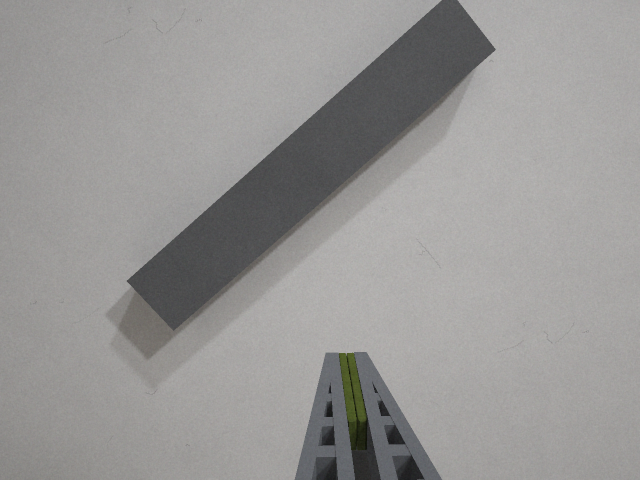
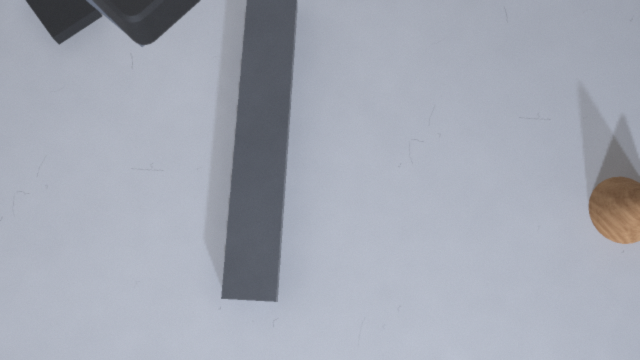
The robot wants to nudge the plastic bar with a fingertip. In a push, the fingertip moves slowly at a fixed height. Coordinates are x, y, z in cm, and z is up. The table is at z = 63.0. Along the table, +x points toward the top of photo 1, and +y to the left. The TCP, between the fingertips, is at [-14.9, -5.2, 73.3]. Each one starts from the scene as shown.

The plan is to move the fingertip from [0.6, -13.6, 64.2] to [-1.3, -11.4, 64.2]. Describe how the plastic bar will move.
It slides along with almost no turn.

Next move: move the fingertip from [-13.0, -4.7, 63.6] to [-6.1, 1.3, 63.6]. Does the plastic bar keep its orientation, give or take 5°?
No

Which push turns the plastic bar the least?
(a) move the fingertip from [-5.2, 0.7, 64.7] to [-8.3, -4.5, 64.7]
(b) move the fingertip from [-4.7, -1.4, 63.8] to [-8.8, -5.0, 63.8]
(a)

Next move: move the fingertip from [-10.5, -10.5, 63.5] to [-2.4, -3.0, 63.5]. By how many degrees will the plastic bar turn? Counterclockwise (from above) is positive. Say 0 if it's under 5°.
36

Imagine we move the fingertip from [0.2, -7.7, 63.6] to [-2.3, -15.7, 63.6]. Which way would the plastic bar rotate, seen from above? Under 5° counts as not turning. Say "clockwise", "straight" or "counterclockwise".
clockwise

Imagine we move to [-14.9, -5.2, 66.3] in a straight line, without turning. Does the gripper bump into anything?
No

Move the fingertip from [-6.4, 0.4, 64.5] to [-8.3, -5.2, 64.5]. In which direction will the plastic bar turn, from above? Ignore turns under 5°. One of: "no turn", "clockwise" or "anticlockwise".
no turn

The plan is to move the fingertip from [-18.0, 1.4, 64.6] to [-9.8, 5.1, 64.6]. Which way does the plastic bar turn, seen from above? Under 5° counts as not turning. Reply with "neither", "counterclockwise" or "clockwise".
clockwise

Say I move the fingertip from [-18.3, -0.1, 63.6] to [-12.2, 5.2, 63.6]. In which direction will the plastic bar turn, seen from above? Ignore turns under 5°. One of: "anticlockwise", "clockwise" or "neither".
clockwise

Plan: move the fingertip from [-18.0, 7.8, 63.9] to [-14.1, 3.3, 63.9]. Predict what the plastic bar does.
It slides along with almost no turn.
